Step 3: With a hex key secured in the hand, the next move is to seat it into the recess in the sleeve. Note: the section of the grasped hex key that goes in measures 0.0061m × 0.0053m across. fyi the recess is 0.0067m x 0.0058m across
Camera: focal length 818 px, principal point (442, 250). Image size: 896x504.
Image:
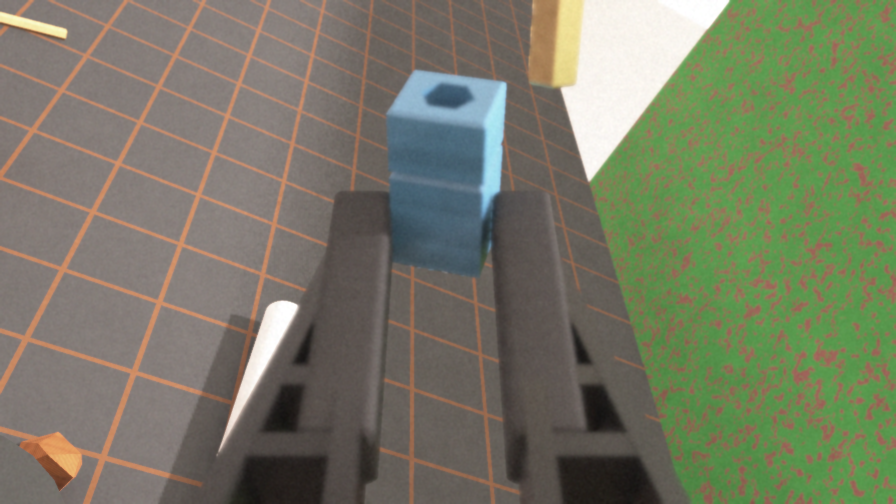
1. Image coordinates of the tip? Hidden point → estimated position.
(551, 81)
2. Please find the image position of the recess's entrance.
(448, 95)
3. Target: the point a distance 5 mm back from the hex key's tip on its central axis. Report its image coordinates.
(555, 37)
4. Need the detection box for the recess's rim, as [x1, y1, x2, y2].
[421, 82, 474, 108]
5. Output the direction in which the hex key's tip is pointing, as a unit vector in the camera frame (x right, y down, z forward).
[-0.02, 0.89, 0.46]
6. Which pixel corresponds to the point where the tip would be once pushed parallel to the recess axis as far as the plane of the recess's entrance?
(548, 109)
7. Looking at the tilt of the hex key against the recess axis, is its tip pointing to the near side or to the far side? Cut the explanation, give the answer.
near side
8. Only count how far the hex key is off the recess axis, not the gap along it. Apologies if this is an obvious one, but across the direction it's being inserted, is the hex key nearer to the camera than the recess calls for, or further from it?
nearer
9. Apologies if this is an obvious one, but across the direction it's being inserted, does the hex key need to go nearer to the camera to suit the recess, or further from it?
further
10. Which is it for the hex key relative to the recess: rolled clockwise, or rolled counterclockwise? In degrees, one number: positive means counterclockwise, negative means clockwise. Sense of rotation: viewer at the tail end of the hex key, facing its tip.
-20
